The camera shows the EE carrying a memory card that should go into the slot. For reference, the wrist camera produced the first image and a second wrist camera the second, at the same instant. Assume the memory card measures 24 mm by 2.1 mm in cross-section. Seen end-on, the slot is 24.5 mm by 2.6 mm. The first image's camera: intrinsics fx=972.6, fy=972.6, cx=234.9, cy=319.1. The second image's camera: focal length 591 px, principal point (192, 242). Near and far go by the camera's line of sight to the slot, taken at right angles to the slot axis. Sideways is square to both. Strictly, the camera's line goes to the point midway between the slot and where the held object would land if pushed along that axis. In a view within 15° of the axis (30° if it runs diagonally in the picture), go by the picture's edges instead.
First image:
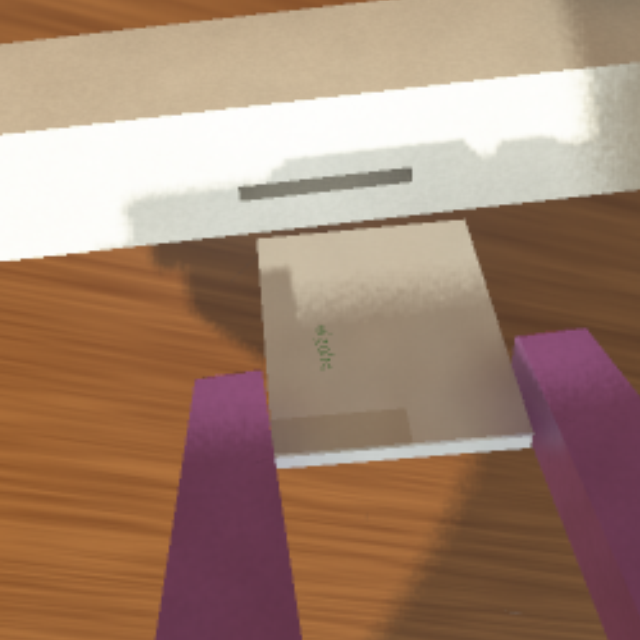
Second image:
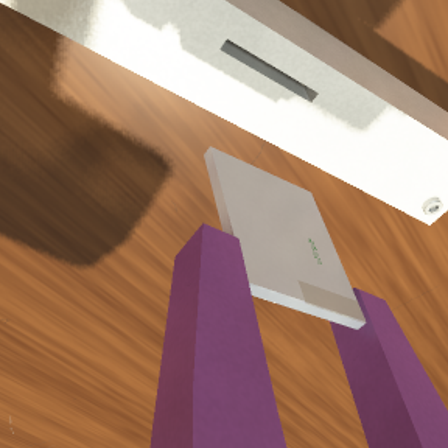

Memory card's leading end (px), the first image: (360, 235)
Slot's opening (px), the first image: (325, 184)
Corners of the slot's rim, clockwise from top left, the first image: (238, 186), (412, 167), (411, 182), (239, 201)
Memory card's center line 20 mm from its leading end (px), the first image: (384, 359)
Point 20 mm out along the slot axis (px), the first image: (346, 278)
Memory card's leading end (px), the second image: (259, 173)
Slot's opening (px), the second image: (271, 72)
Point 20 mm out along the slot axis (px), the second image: (293, 126)
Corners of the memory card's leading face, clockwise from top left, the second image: (210, 145), (310, 191), (303, 198), (203, 154)
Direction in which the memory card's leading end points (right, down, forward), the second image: [-0.14, -0.71, 0.69]
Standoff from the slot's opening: 23.6 mm
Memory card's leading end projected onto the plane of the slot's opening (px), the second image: (238, 106)
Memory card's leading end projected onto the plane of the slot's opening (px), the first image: (332, 124)
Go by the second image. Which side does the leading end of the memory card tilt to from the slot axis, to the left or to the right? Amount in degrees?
1° left
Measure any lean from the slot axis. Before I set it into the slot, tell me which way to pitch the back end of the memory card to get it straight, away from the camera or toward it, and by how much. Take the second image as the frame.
Toward the camera by 2°
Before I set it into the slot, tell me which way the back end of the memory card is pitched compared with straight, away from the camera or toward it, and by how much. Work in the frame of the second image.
Away from the camera by 2°
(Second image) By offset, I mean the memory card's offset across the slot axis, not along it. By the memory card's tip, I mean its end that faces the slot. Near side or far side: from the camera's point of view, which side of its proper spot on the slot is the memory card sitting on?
Far side
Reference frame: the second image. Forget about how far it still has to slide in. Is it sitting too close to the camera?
No
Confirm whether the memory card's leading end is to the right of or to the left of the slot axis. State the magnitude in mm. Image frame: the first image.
2.8 mm right
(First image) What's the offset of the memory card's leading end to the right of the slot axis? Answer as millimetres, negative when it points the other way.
2.8
